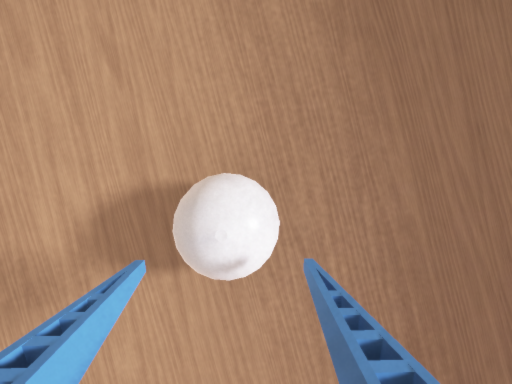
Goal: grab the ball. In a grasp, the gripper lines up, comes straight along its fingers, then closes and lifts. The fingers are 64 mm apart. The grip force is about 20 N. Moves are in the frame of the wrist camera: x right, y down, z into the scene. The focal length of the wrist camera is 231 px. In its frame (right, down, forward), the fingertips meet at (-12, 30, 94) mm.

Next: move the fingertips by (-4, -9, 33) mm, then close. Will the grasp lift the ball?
Yes.

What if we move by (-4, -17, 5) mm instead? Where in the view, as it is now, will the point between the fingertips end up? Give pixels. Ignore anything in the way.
(218, 220)

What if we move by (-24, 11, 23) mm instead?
(183, 272)

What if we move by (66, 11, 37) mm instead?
(350, 263)

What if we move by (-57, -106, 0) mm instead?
(84, 3)

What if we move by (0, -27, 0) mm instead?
(225, 198)

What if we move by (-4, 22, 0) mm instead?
(216, 319)
